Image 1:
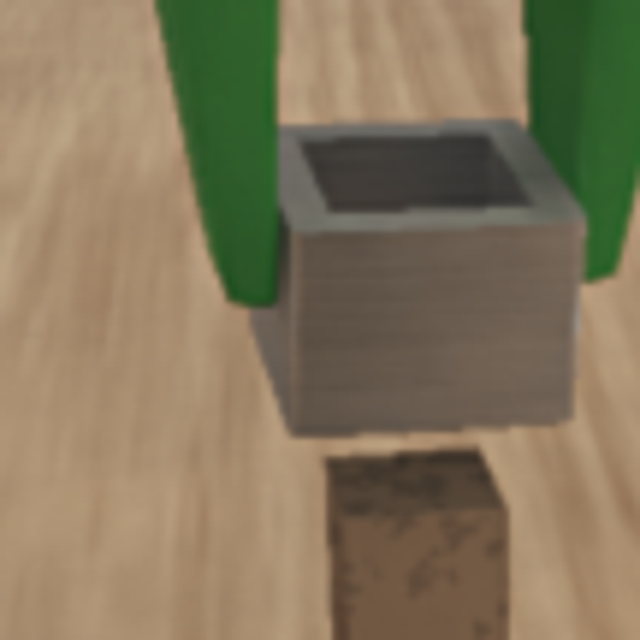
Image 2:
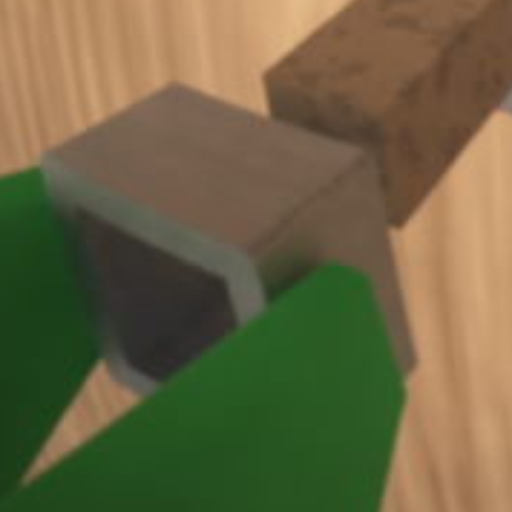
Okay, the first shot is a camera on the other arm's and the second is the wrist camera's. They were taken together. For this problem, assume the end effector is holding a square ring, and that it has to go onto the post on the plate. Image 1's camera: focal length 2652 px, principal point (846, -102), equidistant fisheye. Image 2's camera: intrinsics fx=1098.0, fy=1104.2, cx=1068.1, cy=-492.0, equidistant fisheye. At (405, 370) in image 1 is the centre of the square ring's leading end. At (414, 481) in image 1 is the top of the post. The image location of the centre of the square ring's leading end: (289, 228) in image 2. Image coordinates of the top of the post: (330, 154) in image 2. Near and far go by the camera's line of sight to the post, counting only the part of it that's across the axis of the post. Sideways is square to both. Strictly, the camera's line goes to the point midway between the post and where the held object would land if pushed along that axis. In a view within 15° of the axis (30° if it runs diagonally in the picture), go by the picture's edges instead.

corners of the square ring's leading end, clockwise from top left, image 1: (245, 318), (508, 306), (577, 425), (288, 442)
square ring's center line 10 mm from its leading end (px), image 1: (409, 253)
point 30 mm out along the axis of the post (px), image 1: (407, 113)
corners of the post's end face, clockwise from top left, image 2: (261, 74), (380, 115), (401, 230), (285, 188)
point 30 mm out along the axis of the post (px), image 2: (136, 356)
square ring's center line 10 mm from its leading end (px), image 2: (221, 284)
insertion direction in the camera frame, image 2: [-0.06, -0.02, 1.00]
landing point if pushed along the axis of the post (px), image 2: (335, 177)
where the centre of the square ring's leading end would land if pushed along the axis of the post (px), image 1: (407, 469)
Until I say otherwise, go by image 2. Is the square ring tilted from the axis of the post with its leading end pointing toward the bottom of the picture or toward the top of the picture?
down
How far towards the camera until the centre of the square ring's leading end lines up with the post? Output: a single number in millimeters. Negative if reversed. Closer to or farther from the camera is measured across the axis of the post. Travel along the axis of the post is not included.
1.9
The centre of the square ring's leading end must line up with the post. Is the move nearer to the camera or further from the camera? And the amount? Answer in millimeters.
1.9 mm nearer
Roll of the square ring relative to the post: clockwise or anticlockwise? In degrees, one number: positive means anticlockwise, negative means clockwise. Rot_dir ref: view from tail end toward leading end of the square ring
2.8
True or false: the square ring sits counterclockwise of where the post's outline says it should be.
True.
